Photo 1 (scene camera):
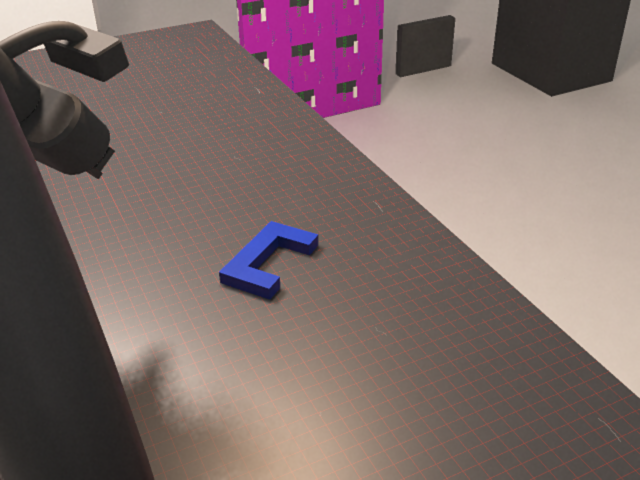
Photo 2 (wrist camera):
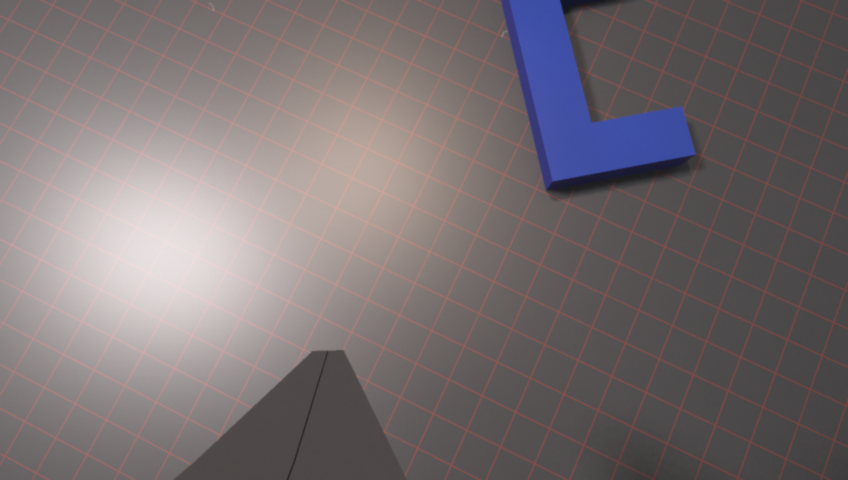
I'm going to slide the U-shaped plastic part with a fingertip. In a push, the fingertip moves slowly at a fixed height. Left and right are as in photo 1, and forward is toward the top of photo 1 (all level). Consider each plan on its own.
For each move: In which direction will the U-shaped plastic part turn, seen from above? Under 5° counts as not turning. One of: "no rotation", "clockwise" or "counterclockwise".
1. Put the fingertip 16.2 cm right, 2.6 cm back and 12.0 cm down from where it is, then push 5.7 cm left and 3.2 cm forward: clockwise
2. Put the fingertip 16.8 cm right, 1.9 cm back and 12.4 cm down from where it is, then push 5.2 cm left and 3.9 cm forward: clockwise
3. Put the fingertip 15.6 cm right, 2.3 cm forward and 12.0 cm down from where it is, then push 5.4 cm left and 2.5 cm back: clockwise
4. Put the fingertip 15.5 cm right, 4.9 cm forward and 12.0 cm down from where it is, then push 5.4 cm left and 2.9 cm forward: counterclockwise
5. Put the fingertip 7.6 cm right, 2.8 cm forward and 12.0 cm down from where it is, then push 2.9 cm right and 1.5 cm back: counterclockwise
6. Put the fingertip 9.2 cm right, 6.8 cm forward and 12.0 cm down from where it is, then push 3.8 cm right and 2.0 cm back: no rotation
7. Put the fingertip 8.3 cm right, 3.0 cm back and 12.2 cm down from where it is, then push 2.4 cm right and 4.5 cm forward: no rotation
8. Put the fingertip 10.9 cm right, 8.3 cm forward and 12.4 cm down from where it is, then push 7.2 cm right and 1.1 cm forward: clockwise
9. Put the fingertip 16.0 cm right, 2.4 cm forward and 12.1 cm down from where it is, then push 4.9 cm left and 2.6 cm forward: clockwise
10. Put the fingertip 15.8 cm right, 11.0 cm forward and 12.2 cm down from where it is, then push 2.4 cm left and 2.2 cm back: counterclockwise
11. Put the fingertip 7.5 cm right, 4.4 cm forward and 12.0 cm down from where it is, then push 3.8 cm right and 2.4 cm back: counterclockwise
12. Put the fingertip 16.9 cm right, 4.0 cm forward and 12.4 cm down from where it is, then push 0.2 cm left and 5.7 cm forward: counterclockwise
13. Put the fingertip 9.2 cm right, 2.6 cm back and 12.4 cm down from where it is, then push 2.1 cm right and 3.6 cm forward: no rotation
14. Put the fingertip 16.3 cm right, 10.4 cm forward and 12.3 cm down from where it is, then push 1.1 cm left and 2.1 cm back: no rotation
